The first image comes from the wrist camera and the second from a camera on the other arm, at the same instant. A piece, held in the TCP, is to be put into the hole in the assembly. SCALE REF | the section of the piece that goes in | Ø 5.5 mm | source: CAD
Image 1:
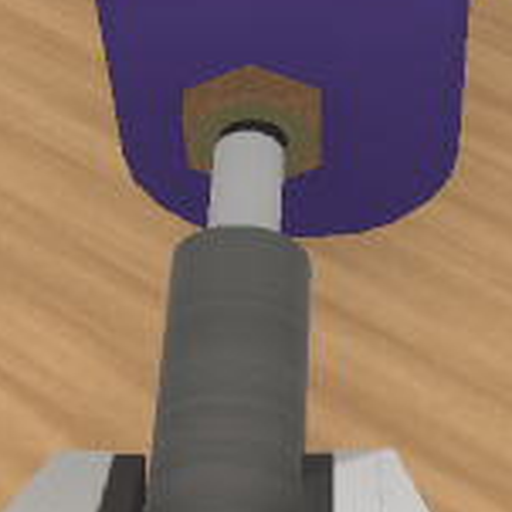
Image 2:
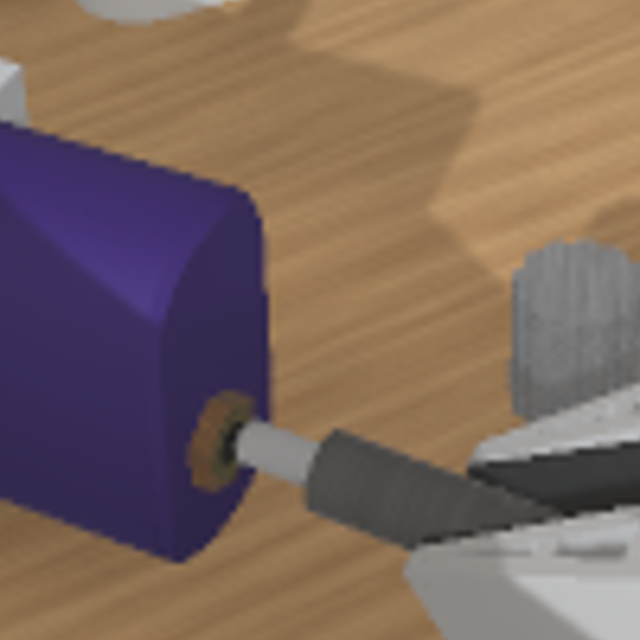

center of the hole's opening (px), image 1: [252, 141]
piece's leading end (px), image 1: [249, 144]
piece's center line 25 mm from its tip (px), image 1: [229, 443]
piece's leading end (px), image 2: [242, 438]
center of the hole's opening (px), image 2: [231, 443]
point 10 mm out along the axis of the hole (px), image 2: [305, 468]
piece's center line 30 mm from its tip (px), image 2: [470, 526]
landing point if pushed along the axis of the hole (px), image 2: [230, 434]
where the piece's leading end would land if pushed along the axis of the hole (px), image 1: [250, 129]
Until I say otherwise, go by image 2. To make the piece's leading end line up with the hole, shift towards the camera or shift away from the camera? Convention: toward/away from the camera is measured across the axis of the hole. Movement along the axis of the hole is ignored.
away
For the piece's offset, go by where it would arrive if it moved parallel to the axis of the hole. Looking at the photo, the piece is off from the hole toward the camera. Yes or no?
Yes
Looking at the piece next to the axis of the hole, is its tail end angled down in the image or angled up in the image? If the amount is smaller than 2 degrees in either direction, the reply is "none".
down
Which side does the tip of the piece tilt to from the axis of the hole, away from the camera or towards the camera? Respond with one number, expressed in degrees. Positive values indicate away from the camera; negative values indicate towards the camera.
-0.7
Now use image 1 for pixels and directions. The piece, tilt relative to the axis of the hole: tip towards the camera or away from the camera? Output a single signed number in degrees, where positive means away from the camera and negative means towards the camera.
-2.2
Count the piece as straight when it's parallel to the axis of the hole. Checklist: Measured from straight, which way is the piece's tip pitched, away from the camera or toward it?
The tip is pitched 2.2° toward the camera.
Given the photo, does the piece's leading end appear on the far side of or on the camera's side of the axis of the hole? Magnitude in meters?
camera's side, 0.0016 m
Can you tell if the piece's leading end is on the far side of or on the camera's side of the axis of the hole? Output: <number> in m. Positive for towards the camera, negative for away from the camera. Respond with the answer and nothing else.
0.0016
